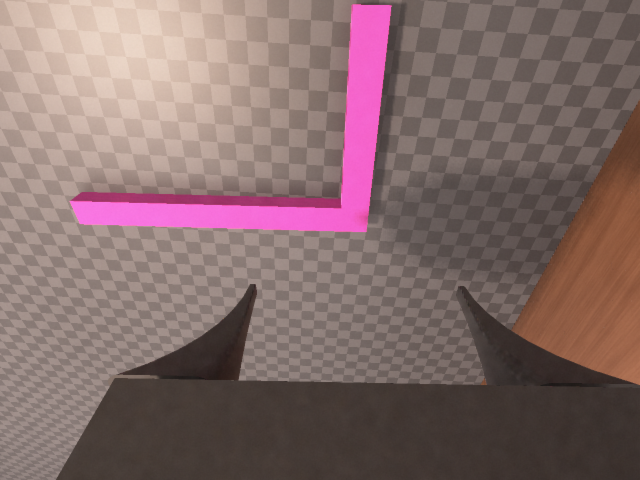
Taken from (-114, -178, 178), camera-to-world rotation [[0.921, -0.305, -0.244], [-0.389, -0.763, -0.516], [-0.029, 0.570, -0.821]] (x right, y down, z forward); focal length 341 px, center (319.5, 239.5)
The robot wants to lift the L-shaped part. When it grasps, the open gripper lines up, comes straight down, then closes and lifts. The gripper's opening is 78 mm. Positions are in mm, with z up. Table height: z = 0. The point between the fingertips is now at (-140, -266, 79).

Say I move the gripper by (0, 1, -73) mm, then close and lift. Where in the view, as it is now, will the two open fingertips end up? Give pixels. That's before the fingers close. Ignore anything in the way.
(278, 199) and (417, 200)

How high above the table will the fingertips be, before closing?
6 mm

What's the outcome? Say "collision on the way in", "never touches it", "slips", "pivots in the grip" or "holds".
collision on the way in
